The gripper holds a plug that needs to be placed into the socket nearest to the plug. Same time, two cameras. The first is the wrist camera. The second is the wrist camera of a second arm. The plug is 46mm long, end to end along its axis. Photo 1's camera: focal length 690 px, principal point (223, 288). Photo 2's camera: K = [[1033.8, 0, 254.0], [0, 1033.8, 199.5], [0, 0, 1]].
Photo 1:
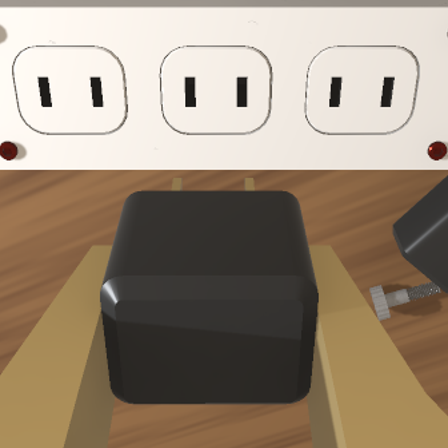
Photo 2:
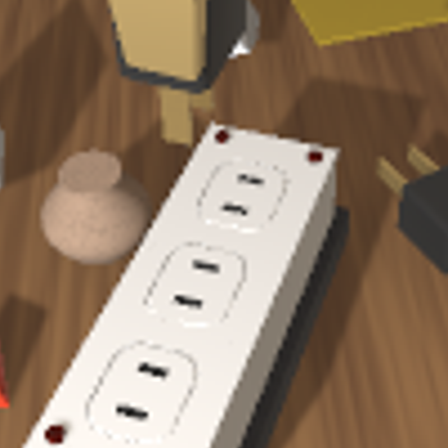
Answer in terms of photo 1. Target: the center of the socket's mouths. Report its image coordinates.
(216, 92)
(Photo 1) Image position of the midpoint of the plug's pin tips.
(213, 193)
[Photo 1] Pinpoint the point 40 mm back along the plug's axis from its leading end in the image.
(210, 325)
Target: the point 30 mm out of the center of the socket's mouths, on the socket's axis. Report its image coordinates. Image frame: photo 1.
(214, 136)
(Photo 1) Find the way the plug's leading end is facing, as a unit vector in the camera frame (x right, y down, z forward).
[0.00, -0.55, 0.84]
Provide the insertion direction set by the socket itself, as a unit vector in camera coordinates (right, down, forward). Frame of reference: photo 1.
[0.00, -0.55, 0.84]
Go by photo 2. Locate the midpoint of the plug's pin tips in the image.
(189, 124)
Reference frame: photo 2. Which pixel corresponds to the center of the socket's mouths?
(197, 283)
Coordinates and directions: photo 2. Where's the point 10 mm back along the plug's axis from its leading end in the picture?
(187, 88)
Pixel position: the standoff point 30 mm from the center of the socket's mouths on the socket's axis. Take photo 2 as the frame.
(190, 201)
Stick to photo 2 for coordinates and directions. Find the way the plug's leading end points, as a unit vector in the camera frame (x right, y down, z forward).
[0.01, 0.72, 0.69]
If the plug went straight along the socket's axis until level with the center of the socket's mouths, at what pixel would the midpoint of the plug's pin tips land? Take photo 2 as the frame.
(201, 285)
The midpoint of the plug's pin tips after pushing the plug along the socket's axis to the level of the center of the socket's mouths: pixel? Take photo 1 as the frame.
(216, 97)
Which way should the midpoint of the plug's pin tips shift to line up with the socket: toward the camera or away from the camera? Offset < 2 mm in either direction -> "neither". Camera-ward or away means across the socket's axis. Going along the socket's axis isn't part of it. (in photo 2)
neither
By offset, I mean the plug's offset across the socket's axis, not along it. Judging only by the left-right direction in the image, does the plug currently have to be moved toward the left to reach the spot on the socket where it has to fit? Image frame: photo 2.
Yes
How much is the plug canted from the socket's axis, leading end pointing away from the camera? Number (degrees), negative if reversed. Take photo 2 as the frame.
0
